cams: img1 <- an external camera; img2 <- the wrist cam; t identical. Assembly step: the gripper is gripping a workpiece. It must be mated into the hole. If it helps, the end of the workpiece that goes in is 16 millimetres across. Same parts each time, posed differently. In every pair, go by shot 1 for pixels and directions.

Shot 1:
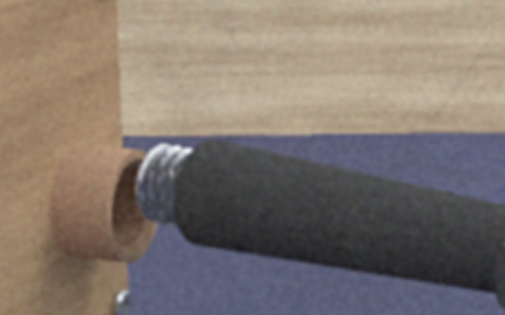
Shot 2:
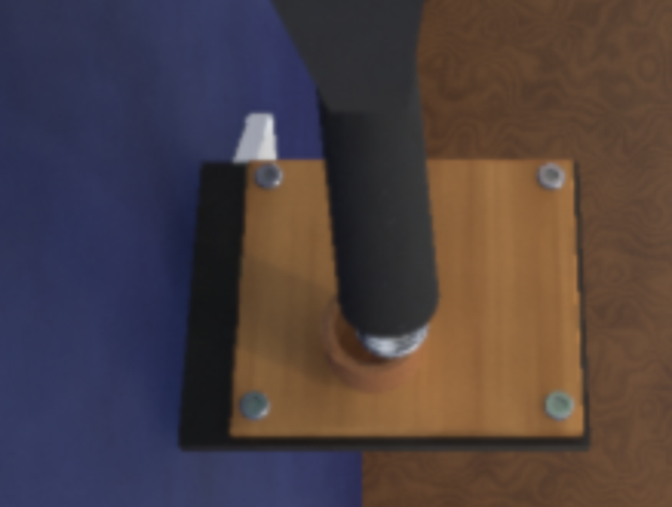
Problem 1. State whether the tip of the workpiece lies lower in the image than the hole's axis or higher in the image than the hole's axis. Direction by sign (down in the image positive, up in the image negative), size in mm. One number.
-5
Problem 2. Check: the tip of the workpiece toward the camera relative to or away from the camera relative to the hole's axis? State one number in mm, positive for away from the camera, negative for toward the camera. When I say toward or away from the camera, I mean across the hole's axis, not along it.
1
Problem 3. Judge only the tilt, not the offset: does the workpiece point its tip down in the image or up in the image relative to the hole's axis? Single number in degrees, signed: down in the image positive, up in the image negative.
-4
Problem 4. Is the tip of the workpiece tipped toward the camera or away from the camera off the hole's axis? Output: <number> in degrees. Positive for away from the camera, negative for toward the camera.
10
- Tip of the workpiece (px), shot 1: (158, 183)
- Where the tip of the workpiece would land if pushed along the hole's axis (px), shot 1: (139, 181)
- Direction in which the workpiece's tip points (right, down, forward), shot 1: [-0.83, -0.21, 0.51]

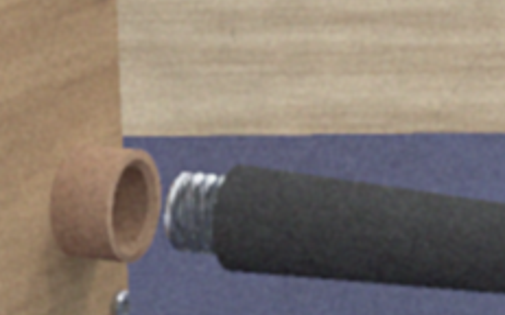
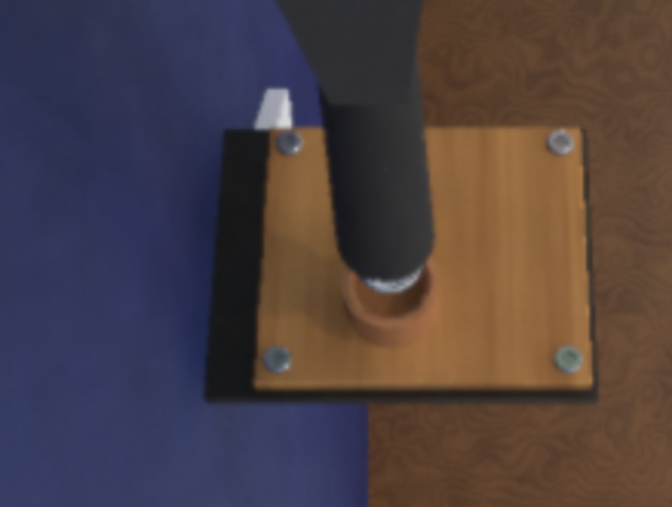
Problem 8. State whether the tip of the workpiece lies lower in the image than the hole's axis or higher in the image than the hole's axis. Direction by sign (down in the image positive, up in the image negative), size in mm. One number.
0
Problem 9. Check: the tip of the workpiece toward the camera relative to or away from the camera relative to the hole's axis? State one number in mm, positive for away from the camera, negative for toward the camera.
0
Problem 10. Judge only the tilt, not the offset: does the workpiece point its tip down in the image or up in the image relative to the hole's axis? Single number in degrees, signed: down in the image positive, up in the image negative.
0
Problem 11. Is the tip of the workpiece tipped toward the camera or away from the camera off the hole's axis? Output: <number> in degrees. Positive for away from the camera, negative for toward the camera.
0
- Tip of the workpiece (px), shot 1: (181, 211)
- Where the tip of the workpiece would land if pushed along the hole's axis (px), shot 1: (134, 206)
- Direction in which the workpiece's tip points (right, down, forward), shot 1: [-0.92, -0.14, 0.37]

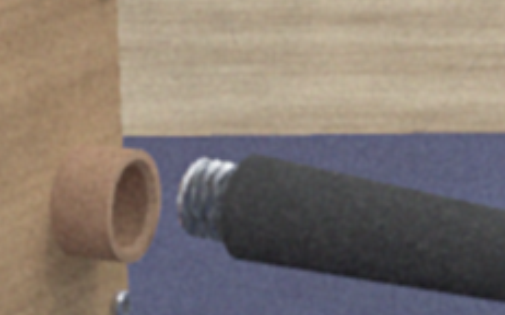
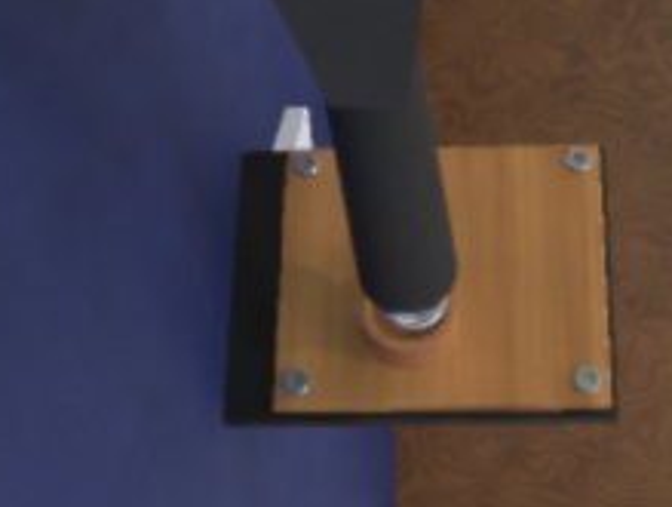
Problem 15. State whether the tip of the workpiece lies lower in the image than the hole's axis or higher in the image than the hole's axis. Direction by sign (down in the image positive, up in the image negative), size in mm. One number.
-3
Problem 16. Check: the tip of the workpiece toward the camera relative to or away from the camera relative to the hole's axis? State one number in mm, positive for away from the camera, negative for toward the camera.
3
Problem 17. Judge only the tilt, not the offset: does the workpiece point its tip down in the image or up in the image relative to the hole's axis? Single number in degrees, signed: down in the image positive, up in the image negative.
-4
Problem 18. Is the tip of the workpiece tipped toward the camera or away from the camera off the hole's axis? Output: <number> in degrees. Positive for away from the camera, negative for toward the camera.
5
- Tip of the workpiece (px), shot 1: (197, 197)
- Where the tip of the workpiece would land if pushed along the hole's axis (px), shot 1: (143, 191)
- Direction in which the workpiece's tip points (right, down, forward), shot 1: [-0.87, -0.20, 0.44]

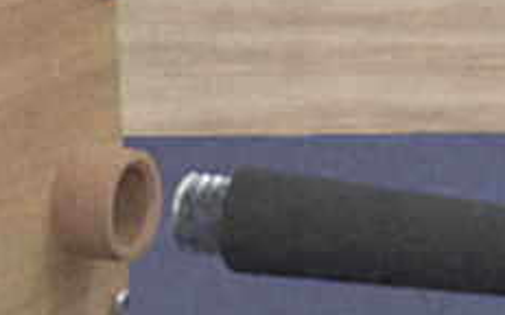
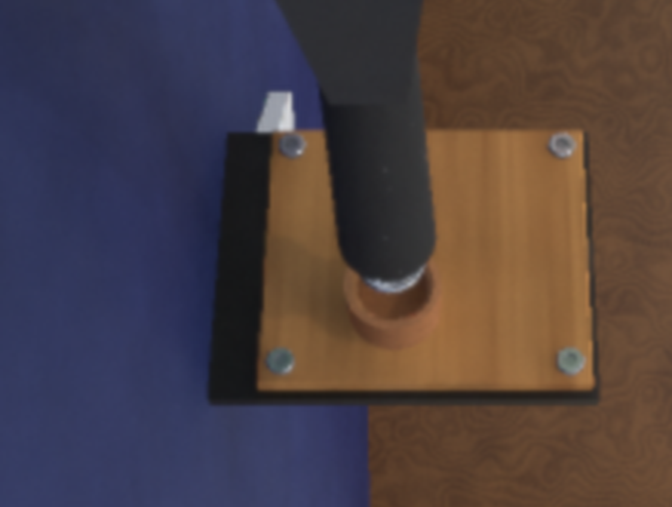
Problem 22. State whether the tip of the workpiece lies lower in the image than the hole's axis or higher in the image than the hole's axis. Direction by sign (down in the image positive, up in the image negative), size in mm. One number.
0
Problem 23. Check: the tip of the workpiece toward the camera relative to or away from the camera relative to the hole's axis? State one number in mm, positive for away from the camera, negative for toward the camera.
0
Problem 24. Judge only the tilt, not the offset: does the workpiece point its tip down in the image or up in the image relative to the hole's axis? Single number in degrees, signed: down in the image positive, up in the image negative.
0
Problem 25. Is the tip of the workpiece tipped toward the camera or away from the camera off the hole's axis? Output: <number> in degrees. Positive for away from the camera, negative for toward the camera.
0
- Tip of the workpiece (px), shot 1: (187, 213)
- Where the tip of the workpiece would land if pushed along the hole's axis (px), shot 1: (134, 206)
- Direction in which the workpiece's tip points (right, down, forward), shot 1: [-0.92, -0.14, 0.37]

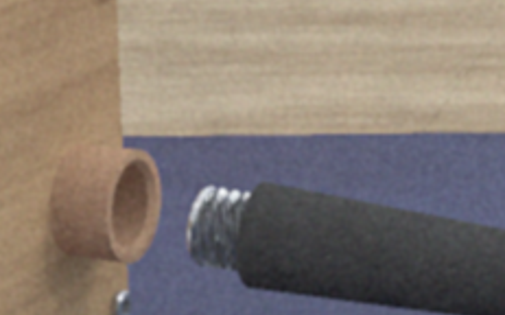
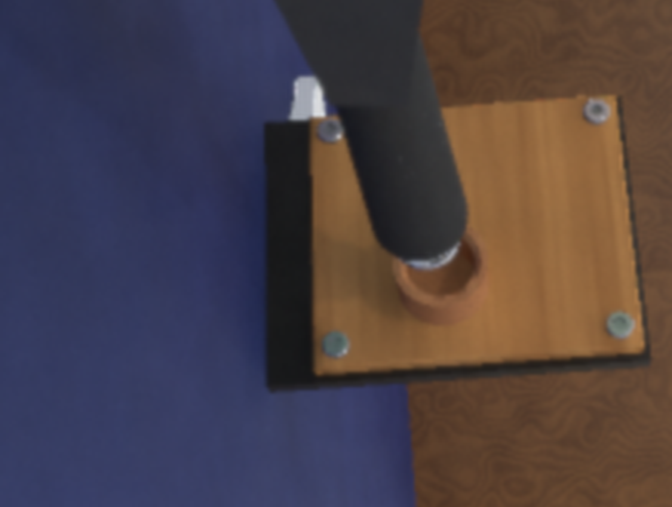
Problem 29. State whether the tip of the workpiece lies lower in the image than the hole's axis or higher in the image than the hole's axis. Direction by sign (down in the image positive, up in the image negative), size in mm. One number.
2
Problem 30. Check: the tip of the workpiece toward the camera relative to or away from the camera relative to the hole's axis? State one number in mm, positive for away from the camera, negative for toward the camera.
1
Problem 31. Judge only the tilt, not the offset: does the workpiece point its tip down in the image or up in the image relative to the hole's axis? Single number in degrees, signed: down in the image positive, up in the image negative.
-2
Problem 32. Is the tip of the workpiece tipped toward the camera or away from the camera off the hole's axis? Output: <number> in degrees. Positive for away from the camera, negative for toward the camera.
-3
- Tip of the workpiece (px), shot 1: (202, 226)
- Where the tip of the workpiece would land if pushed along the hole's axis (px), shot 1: (136, 218)
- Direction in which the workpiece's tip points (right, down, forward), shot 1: [-0.93, -0.18, 0.33]
